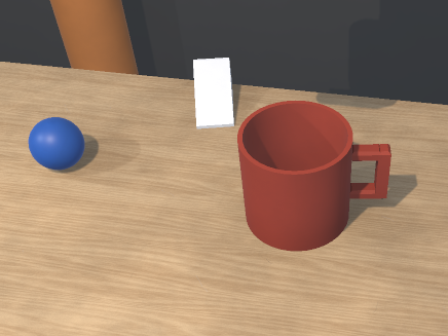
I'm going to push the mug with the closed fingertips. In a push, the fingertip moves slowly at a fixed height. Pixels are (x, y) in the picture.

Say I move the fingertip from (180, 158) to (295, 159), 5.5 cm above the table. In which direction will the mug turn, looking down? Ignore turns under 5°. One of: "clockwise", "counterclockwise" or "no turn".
no turn
